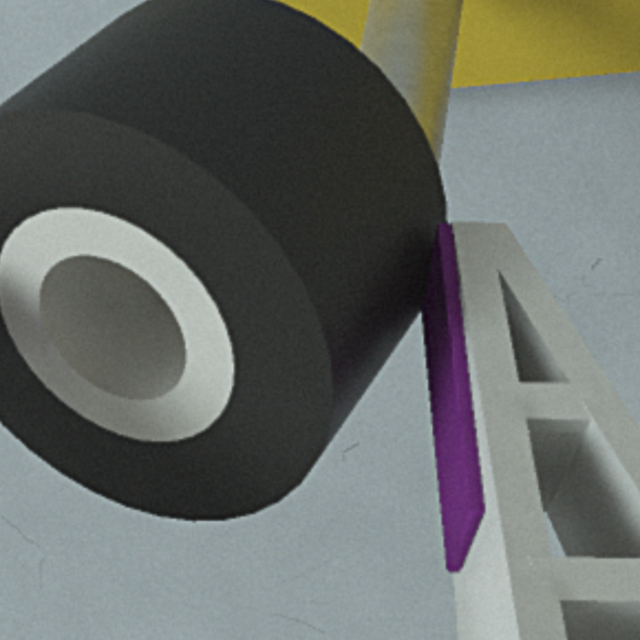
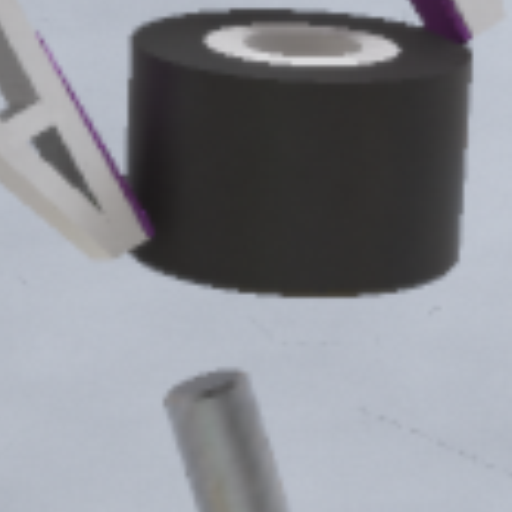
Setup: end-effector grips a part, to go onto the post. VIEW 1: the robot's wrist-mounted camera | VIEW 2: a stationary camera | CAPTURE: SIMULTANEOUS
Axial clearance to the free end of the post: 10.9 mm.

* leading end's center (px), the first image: (252, 183)
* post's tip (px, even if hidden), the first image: (384, 180)
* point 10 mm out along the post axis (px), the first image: (370, 261)
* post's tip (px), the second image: (204, 382)
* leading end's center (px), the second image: (290, 255)
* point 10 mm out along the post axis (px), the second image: (175, 290)
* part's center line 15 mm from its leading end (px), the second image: (298, 109)
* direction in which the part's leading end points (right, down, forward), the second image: [-0.05, 0.96, 0.29]
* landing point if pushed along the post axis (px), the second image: (320, 356)
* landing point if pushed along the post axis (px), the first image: (275, 97)
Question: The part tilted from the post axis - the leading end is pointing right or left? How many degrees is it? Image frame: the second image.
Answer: 19 degrees left
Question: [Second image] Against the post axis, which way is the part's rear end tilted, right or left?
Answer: right
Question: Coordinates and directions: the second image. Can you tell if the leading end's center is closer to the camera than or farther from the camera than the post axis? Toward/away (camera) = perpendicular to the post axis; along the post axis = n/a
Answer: closer
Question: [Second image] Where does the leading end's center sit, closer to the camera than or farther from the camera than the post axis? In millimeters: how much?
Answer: 4 mm closer
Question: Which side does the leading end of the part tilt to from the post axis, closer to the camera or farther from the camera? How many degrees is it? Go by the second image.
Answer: 5 degrees farther
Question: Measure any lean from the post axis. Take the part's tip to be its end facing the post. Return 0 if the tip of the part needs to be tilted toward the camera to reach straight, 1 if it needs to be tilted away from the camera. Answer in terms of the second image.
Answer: 0
